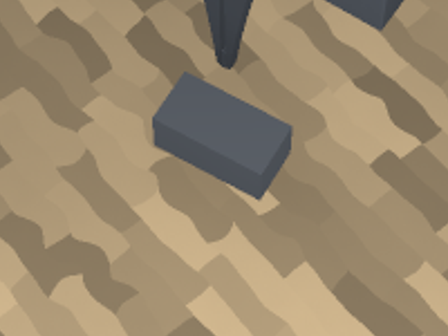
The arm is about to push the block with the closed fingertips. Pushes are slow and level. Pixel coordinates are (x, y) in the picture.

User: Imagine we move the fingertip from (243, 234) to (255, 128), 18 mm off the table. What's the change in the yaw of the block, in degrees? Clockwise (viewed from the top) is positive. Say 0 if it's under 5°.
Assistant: -37
